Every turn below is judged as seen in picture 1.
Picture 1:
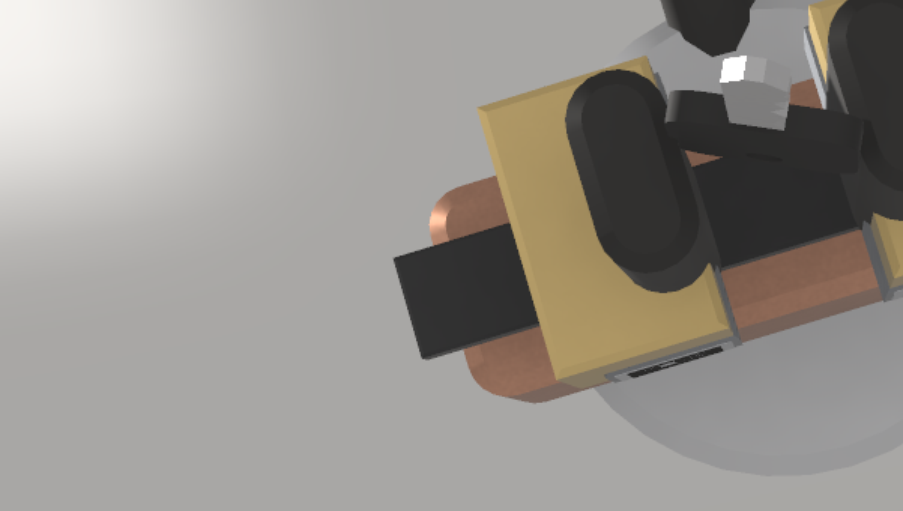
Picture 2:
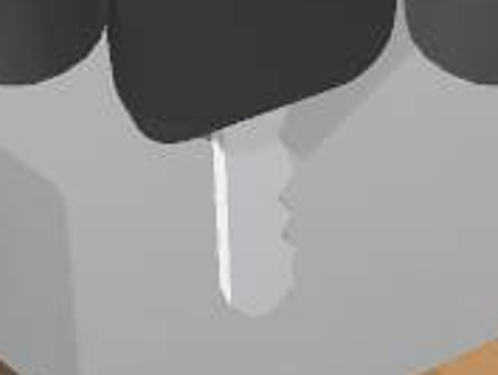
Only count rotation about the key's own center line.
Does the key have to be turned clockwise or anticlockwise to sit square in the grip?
Anticlockwise
